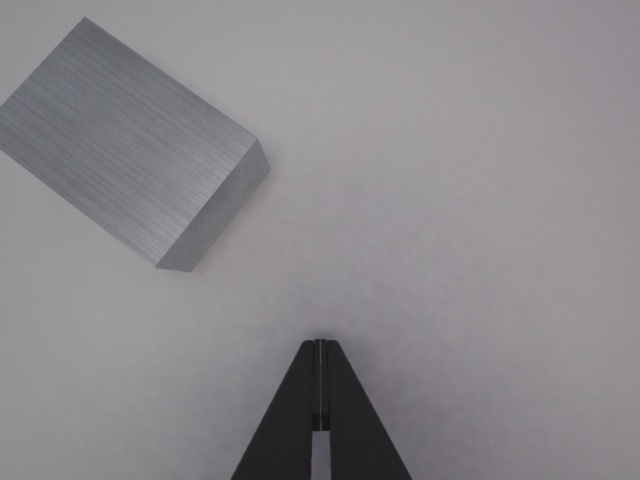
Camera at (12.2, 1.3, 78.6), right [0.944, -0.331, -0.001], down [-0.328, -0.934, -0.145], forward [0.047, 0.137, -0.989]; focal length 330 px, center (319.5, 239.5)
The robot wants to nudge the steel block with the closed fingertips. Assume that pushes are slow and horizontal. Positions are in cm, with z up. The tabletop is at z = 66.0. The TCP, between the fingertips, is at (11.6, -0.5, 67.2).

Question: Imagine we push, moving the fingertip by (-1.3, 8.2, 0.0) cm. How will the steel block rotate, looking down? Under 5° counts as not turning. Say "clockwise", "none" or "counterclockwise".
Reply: counterclockwise

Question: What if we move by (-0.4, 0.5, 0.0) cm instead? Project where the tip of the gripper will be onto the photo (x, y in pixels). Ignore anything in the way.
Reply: (302, 335)
